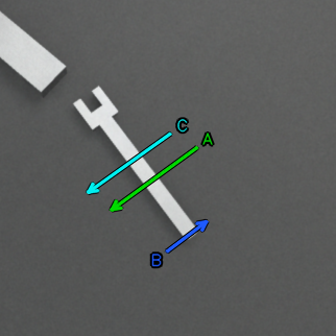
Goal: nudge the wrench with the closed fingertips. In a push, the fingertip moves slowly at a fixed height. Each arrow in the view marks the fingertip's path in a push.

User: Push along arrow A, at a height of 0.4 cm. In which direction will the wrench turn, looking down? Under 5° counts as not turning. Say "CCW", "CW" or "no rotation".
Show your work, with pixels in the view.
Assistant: The push goes from [196, 148] to [111, 209].
In the view, it goes mostly left.
The center of mass is at [132, 157].
The push's line passes below the center of mass.
Pushing left, below the center of mass, turns it clockwise.
Answer: CW
